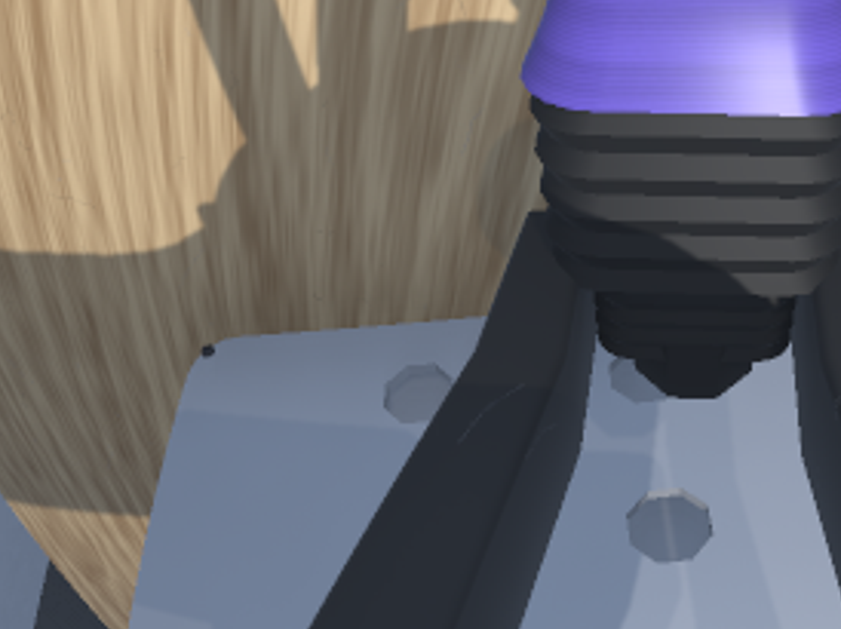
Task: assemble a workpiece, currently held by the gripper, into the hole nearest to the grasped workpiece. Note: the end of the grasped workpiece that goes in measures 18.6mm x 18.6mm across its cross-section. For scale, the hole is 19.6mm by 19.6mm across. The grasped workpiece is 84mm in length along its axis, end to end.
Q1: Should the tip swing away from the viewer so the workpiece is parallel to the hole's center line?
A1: yes

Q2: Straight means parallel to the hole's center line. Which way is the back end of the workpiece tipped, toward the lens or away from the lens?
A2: Away from the lens

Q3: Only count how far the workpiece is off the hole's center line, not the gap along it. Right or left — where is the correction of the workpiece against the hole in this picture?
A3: Left
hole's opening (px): (669, 524)
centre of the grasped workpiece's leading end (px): (693, 355)
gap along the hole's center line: 70 mm
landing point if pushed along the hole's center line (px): (687, 534)
